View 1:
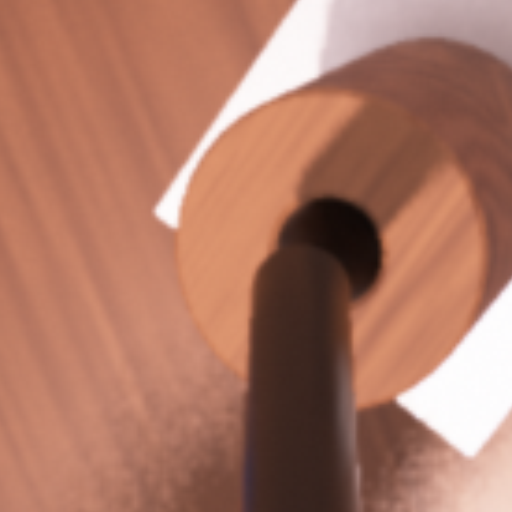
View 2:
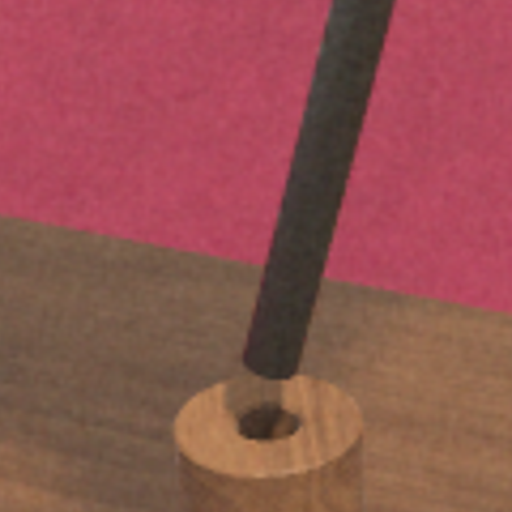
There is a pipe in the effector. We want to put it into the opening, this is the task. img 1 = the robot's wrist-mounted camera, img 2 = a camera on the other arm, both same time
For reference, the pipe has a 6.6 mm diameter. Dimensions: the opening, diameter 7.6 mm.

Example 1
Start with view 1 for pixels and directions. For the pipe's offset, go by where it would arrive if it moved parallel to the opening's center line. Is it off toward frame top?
No
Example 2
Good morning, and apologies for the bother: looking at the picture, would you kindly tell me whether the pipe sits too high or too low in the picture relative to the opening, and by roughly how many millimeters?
Too low, by 1.2 mm
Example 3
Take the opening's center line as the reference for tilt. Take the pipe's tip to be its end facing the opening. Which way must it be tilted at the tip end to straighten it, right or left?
right
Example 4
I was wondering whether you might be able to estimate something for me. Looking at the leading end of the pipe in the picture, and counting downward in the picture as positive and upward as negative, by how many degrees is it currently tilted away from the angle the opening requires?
-9°
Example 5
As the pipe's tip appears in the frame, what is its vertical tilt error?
Tip tilted up
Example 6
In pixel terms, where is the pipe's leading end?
[300, 292]
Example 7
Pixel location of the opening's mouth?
[327, 253]
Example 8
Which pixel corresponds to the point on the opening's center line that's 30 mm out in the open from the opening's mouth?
[215, 340]
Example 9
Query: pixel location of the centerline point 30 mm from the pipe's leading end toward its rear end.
[300, 480]
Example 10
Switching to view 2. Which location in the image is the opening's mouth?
[267, 421]
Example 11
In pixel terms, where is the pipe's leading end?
[269, 364]
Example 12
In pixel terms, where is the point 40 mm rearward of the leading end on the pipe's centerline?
[352, 41]
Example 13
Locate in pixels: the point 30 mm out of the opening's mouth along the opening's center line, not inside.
[251, 189]
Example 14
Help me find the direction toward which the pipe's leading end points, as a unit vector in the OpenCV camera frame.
[-0.25, 0.80, 0.55]
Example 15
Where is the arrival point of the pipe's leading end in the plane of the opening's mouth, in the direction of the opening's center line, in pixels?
[274, 425]
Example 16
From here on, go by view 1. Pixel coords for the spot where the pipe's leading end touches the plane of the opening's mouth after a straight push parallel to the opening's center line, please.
[327, 270]
